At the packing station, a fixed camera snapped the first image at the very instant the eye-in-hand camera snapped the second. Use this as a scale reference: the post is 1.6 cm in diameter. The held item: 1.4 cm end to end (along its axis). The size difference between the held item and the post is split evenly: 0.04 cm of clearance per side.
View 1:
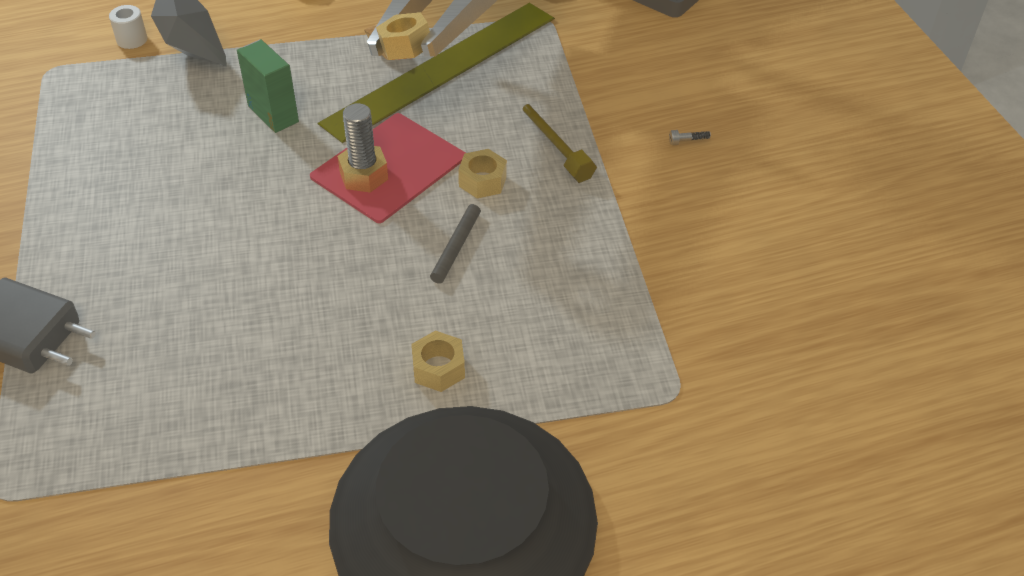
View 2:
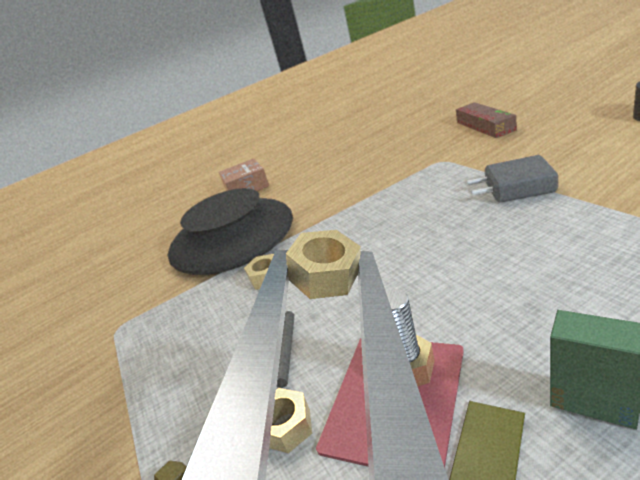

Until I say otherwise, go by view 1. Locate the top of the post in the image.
(356, 111)
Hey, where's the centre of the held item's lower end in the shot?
(407, 47)
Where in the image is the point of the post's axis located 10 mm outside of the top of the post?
(355, 97)
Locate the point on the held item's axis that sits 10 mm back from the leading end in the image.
(403, 30)
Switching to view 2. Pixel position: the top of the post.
(391, 298)
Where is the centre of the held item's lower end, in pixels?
(323, 276)
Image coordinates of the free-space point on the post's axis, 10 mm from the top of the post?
(388, 282)
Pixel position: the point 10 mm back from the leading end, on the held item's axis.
(323, 257)
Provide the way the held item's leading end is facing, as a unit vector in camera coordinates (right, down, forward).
[0.00, 0.81, 0.59]
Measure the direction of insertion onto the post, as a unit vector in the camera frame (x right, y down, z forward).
[0.26, 0.83, 0.50]
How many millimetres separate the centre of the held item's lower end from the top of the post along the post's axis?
35.7 mm
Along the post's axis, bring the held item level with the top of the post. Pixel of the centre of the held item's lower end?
(343, 338)
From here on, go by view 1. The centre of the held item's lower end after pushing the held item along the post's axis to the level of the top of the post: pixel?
(411, 99)
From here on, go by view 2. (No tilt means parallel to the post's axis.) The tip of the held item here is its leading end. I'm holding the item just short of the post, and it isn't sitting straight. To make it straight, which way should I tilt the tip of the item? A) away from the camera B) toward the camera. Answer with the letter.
B
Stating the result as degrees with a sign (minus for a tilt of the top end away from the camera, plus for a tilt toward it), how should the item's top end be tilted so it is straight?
-6°
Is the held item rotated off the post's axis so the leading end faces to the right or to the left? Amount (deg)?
14 degrees left
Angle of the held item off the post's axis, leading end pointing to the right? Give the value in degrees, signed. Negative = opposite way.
-14
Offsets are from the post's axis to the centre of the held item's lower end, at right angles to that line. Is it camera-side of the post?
Yes.
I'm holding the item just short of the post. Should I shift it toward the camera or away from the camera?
I should shift it away from the camera.
